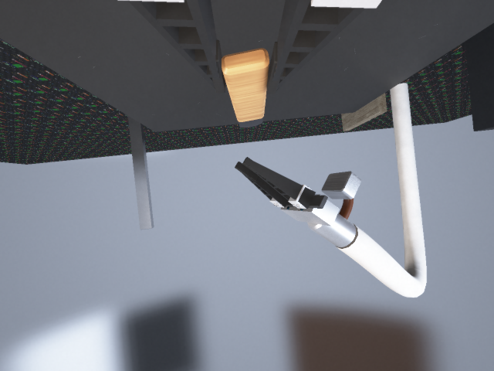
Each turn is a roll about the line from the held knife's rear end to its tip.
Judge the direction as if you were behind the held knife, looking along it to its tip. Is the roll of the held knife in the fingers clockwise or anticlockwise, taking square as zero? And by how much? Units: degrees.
Anticlockwise, 11 degrees

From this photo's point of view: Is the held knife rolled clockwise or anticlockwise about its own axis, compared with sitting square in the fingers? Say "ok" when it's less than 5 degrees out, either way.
Anticlockwise

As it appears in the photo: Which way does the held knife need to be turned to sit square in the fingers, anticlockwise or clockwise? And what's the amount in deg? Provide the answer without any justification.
Clockwise, 11 degrees
